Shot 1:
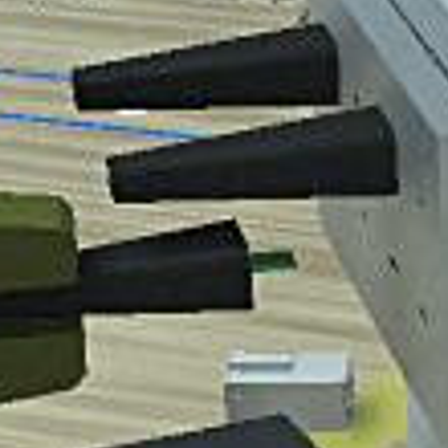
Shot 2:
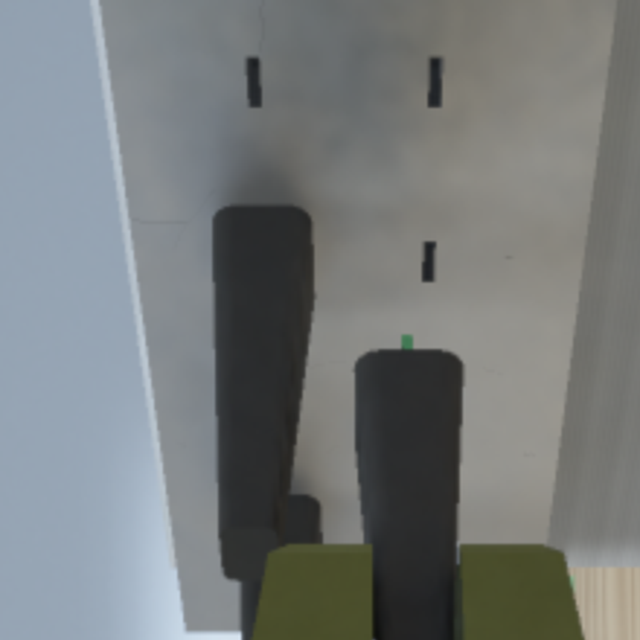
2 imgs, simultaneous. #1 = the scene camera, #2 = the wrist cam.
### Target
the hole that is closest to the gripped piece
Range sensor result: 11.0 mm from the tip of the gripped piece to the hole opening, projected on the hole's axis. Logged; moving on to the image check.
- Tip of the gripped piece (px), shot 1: (293, 258)
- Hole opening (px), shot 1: (392, 262)
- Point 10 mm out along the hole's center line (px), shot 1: (303, 272)
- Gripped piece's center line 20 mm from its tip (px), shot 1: (111, 279)
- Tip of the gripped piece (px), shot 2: (406, 353)
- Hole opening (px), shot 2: (428, 261)
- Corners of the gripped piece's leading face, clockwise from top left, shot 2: (401, 334), (412, 334), (411, 373), (401, 373)
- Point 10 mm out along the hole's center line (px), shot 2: (432, 349)
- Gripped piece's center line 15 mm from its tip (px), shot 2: (410, 504)
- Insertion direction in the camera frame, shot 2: [-0.01, -0.78, 0.62]
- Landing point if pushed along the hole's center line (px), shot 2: (404, 256)
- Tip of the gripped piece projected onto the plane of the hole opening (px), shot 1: (392, 247)
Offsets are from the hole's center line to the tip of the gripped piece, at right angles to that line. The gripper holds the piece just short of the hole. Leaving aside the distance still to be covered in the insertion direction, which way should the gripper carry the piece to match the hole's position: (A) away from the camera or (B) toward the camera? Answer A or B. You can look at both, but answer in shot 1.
A
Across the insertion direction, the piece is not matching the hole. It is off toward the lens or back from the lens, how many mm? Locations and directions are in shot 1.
Toward the lens, 1.2 mm.
